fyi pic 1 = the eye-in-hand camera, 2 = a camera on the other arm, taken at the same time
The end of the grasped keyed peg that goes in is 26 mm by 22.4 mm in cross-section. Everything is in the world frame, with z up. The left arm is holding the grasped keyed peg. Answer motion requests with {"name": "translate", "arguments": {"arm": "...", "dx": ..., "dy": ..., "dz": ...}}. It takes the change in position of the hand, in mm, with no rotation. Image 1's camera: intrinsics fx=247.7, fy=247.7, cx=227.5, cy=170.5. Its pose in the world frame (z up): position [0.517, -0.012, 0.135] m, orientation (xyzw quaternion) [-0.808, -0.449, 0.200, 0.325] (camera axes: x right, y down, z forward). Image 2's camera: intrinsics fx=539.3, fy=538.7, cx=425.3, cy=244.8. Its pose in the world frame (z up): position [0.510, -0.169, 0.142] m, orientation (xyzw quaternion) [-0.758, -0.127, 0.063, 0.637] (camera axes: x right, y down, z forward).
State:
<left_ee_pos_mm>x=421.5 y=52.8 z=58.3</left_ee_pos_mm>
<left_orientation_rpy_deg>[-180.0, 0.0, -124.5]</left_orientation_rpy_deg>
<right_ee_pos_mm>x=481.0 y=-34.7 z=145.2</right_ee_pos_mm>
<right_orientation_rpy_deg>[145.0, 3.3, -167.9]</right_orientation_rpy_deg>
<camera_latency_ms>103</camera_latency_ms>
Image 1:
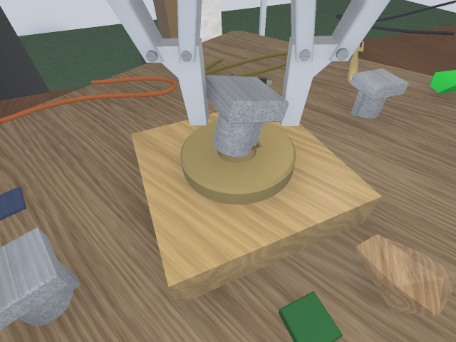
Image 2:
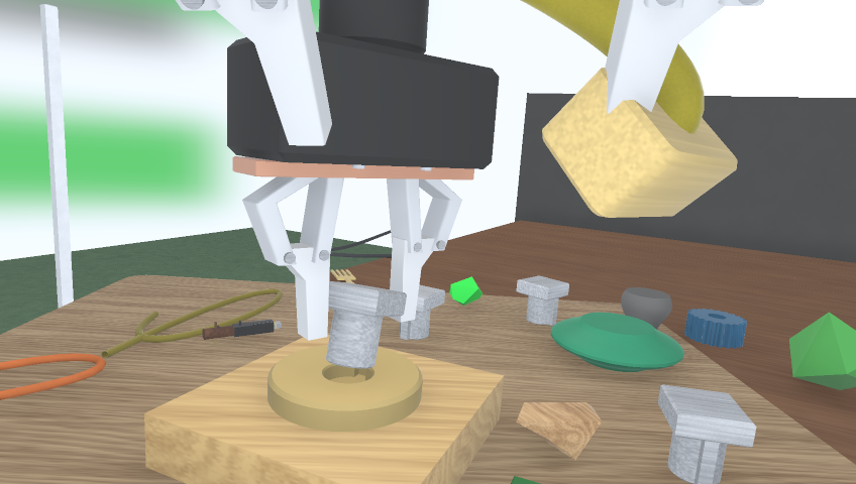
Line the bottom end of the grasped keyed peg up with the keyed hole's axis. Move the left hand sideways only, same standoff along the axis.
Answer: {"name": "translate", "arguments": {"arm": "left", "dx": -3.0, "dy": 5.3, "dz": 0.0}}

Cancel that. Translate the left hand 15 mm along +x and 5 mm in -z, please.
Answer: {"name": "translate", "arguments": {"arm": "left", "dx": 15.0, "dy": 0.0, "dz": -5.0}}

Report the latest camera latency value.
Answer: 103 ms
